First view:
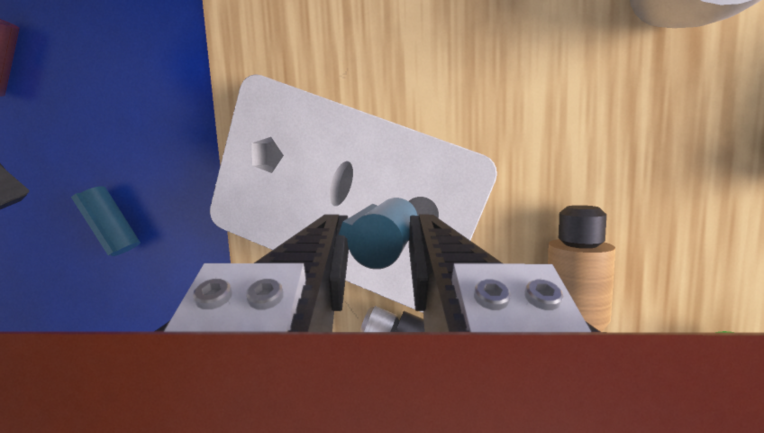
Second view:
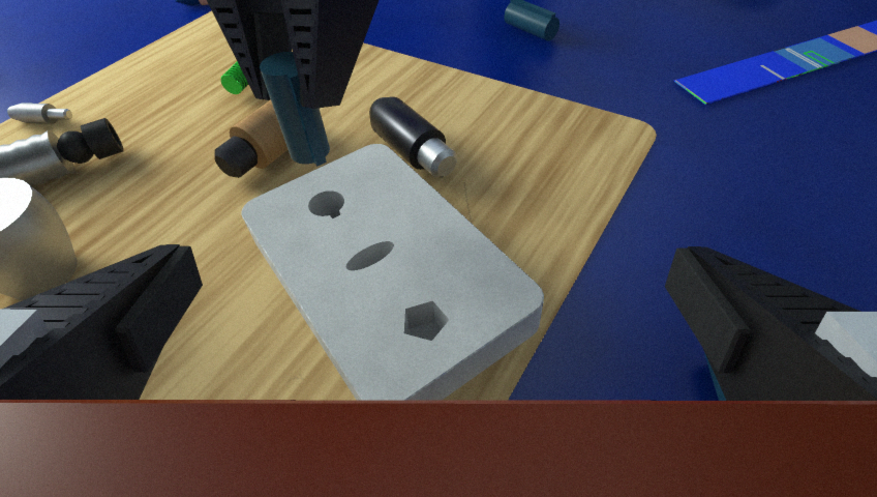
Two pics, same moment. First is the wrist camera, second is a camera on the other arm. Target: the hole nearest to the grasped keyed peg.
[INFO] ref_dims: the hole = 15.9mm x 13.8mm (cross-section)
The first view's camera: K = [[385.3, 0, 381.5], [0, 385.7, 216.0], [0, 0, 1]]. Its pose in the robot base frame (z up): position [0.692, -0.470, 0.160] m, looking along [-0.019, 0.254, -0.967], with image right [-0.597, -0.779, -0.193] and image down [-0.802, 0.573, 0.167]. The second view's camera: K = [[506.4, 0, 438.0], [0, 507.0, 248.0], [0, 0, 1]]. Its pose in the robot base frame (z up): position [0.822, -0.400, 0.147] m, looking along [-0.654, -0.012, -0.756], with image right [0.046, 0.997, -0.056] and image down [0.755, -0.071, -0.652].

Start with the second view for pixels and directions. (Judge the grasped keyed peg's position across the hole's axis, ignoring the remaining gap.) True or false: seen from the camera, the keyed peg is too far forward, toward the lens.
True

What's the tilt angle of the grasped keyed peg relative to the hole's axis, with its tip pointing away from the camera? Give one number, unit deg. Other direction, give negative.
0

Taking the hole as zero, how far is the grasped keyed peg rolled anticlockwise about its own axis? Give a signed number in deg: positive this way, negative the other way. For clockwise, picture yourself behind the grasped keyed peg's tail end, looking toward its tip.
0

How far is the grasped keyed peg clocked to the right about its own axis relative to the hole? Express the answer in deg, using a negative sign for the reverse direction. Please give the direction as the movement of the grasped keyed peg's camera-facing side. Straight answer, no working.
0

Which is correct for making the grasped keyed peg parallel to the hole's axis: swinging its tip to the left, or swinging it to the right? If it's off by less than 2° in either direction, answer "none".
none
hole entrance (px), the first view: (420,214)
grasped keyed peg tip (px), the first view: (396,218)
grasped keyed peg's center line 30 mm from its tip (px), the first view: (376,240)
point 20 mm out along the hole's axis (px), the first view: (414,224)
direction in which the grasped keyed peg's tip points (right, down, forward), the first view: [0.20, -0.17, 0.97]
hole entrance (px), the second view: (326,203)
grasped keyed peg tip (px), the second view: (310,151)
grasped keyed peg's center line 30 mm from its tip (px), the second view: (284,67)
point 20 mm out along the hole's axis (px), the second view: (313,162)
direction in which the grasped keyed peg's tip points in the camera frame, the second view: [0.05, 0.65, 0.76]
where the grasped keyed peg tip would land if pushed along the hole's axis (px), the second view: (329,213)
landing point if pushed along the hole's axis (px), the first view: (408,205)
